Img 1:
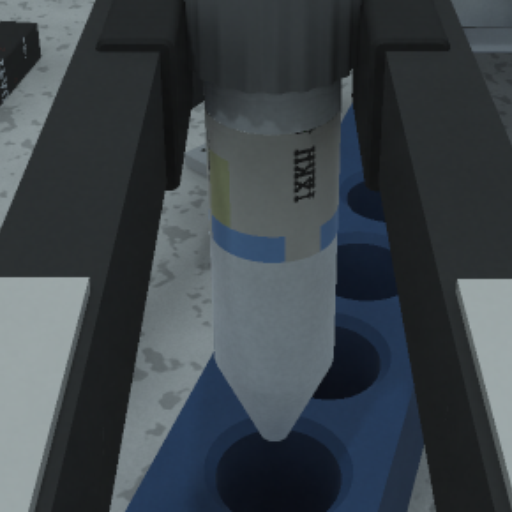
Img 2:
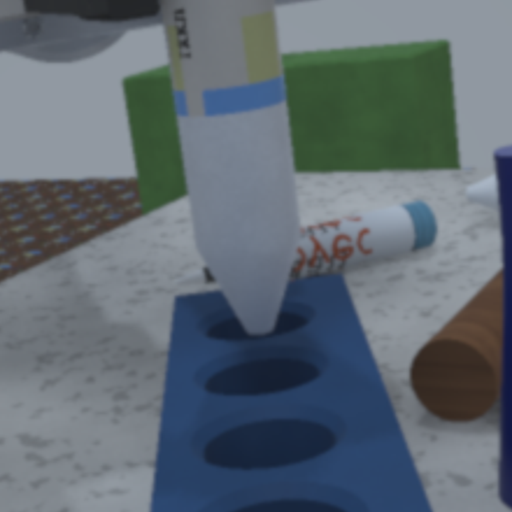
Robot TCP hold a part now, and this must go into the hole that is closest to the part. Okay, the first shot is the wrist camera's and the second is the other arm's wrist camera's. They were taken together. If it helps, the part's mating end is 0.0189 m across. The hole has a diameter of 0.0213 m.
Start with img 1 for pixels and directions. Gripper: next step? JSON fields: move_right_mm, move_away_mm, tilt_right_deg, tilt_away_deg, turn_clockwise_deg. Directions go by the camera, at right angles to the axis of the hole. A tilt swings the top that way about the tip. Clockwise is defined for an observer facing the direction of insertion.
{"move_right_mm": 0.7, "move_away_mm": -0.6, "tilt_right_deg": 0, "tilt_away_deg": 0, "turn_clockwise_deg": 0}

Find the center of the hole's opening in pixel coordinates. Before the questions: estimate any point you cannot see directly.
(278, 467)

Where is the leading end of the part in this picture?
(274, 430)

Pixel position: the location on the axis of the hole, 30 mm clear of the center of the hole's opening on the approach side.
(278, 326)

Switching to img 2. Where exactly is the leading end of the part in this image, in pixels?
(260, 330)

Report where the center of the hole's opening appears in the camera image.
(260, 369)

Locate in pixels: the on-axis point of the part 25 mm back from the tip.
(242, 195)

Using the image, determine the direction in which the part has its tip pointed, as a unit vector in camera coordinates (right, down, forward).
[0.14, 0.95, 0.27]

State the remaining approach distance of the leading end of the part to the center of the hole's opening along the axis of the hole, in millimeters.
7.7 mm

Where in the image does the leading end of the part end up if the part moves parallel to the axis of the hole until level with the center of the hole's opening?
(265, 369)

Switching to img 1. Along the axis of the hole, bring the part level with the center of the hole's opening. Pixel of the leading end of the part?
(274, 464)
